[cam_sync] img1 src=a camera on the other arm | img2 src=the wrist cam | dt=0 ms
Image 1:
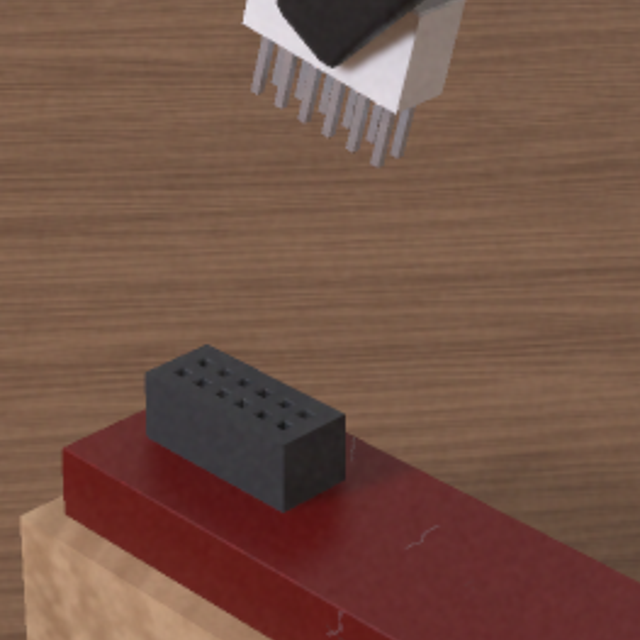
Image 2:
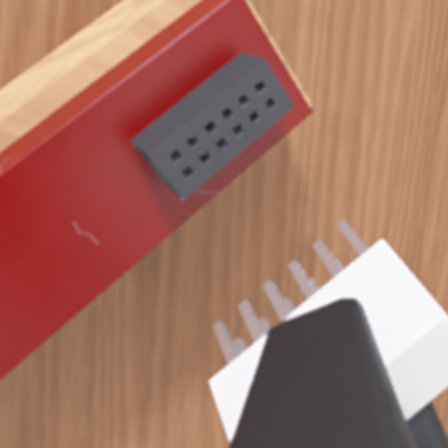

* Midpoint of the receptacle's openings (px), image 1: (243, 392)
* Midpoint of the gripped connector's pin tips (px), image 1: (326, 123)
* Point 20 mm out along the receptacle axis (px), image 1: (241, 239)
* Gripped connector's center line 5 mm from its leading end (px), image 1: (335, 83)
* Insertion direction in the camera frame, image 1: [-0.02, 0.92, 0.38]
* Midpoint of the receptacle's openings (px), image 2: (224, 129)
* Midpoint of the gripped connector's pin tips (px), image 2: (289, 283)
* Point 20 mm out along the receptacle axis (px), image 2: (284, 162)
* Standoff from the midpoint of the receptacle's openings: 38 mm
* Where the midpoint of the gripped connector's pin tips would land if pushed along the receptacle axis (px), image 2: (174, 186)
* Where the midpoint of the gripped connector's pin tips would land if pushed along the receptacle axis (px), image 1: (325, 422)
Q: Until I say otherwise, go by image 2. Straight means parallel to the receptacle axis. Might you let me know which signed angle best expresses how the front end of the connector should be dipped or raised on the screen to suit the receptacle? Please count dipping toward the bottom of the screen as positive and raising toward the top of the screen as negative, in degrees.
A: +9.6°
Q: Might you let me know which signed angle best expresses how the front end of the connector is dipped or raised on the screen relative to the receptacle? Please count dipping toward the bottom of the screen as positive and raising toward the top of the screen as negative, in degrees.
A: -9.6°
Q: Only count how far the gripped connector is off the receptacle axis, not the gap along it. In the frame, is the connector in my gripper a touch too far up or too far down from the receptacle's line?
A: down
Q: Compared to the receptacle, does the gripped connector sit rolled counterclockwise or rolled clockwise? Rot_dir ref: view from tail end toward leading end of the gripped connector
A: Counterclockwise
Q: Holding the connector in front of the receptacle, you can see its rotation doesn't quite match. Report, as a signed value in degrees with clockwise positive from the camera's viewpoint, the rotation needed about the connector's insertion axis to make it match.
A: +5.7 degrees
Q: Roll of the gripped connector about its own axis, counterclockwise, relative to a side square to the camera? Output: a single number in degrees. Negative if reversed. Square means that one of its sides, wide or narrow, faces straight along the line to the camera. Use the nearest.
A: 10.5
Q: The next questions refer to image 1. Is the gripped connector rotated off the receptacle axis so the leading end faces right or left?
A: Left
